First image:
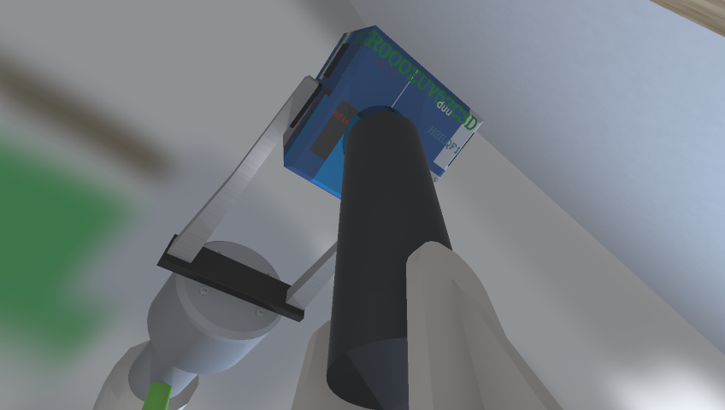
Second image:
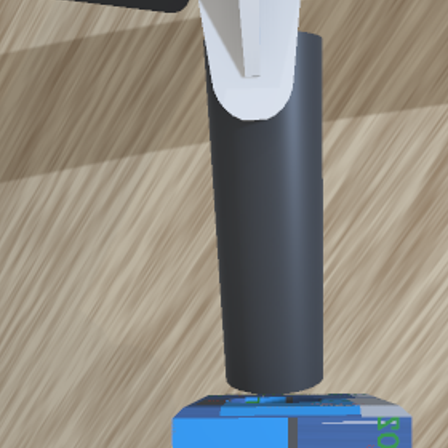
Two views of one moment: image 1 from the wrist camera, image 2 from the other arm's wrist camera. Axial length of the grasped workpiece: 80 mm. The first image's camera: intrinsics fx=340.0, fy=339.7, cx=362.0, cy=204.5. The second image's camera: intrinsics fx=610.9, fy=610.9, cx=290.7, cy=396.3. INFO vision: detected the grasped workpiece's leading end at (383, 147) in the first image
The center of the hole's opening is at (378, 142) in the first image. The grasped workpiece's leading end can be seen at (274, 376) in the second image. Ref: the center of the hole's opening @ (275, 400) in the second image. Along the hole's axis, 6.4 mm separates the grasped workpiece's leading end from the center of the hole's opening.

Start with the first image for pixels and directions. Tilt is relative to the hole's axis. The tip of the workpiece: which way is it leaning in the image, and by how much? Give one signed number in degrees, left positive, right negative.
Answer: -12°

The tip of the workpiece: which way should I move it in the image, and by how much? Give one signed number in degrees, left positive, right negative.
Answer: 12°
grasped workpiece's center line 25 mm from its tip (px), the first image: (387, 188)
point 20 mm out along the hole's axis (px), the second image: (274, 326)
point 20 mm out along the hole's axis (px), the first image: (394, 158)
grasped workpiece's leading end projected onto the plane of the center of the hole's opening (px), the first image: (378, 142)
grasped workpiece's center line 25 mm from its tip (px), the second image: (271, 285)
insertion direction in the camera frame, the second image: [0.01, 1.00, 0.06]
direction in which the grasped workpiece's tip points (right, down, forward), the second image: [0.02, 0.93, 0.37]
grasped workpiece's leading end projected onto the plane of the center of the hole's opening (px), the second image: (275, 400)

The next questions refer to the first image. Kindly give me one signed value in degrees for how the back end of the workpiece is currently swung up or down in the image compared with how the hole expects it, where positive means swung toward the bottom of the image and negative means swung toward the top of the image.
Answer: +14°

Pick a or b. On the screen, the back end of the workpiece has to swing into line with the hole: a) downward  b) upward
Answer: b
